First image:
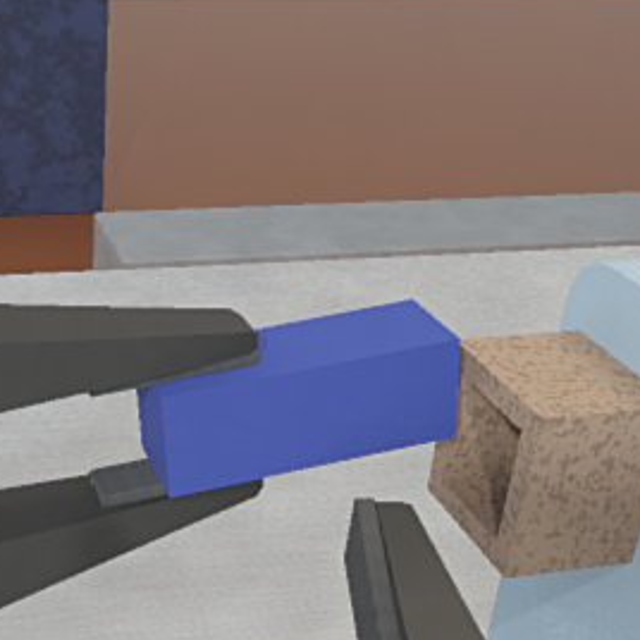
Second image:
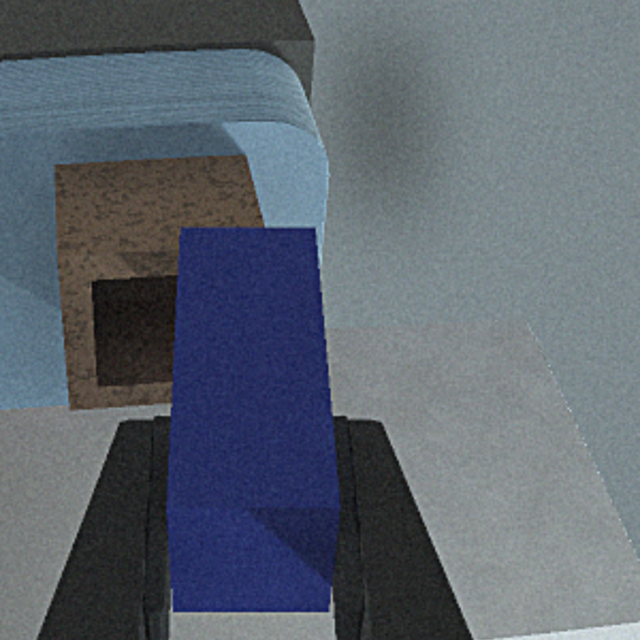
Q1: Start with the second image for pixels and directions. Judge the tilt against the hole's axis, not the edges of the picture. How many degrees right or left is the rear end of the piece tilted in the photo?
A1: 7° left.
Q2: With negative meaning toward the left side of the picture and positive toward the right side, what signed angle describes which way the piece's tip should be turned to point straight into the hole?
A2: -7°
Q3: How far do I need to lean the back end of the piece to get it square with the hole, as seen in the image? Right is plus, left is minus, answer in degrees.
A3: 7°
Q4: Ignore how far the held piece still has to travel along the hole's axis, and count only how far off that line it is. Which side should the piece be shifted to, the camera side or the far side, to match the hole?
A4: The far side, 8.8 mm.
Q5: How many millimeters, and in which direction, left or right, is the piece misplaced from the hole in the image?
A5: 10.8 mm, right
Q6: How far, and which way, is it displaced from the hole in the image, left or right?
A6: 10.8 mm right
